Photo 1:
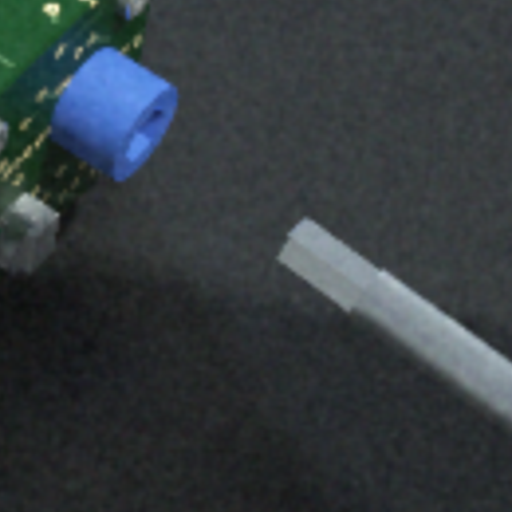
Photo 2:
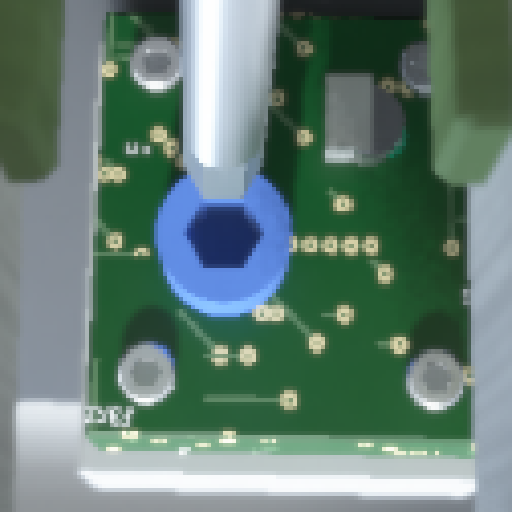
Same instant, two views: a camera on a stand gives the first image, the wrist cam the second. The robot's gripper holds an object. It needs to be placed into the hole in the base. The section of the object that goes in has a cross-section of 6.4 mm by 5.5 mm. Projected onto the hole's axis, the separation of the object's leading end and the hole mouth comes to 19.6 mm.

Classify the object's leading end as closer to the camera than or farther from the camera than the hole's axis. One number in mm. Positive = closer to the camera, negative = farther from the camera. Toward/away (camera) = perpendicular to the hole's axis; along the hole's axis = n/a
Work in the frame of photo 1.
-1
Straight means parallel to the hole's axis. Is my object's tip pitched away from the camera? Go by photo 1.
No.
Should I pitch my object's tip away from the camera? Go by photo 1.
Yes.
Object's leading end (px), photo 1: (291, 238)
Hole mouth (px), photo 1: (145, 134)
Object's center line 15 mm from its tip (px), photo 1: (405, 321)
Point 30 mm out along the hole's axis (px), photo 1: (376, 280)
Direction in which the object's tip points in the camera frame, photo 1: [-0.74, -0.57, 0.36]
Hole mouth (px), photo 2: (223, 232)
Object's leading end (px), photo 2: (222, 166)
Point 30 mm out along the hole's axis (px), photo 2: (219, 159)
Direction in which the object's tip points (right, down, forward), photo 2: [-0.01, 0.48, 0.88]
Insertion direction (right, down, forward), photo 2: [0.02, 0.41, 0.91]
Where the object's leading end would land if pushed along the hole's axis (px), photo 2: (225, 212)
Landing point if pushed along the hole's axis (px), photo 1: (143, 144)
